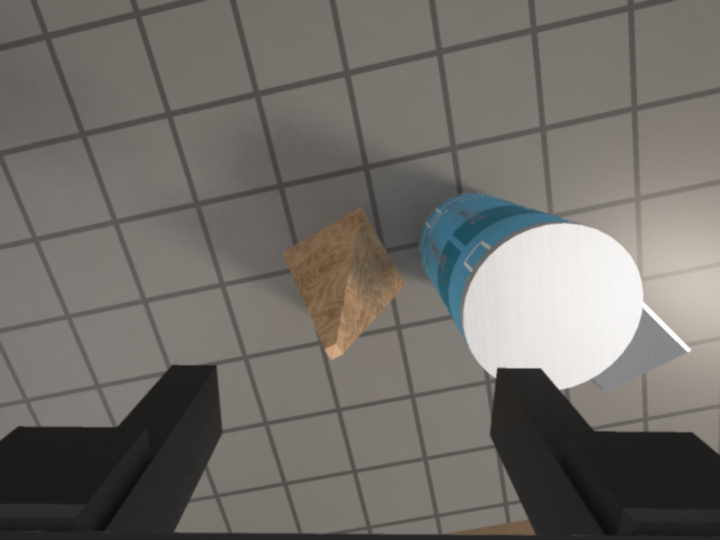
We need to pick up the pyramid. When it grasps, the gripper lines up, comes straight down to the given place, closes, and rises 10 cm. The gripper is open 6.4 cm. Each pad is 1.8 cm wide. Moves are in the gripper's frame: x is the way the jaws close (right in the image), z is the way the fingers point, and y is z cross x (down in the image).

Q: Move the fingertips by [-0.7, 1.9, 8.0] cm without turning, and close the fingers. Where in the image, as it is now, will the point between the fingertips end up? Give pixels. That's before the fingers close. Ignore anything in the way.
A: [341, 332]

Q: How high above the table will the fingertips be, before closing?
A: 9.9 cm

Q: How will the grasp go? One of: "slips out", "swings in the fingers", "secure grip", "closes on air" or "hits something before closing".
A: secure grip
